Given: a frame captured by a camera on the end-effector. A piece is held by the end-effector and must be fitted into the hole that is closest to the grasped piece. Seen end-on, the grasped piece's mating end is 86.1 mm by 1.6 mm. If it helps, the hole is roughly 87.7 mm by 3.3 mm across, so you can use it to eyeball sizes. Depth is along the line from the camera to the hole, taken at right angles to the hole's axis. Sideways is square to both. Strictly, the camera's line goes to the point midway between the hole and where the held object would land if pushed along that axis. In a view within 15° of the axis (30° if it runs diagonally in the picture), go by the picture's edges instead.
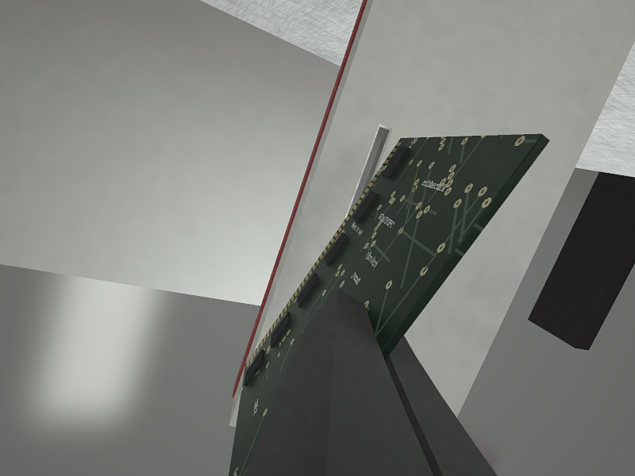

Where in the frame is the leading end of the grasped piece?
(320, 258)

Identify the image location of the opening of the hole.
(337, 259)

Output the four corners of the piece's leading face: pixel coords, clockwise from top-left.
(396, 144), (400, 147), (252, 361), (248, 359)

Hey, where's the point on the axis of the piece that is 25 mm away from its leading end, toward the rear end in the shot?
(331, 287)

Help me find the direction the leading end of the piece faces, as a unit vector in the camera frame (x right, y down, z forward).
[-0.10, -0.24, 0.97]

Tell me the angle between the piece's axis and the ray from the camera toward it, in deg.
18°

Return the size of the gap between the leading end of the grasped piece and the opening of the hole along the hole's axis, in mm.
6 mm

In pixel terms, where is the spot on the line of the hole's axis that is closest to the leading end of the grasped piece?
(339, 265)

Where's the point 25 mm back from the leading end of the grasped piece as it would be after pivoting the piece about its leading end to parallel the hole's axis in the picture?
(331, 287)

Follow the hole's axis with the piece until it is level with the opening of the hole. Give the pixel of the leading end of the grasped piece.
(319, 253)

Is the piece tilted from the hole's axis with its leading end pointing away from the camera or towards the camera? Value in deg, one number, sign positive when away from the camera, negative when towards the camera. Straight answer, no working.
0

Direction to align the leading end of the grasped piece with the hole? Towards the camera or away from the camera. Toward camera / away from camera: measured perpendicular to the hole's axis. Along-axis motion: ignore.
away

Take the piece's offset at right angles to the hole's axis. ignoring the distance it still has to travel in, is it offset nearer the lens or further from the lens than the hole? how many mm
nearer the lens, 5 mm

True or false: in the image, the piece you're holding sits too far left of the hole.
True

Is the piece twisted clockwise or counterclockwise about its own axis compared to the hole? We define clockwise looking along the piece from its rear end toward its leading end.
clockwise

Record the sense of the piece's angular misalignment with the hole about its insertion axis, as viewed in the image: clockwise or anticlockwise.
clockwise
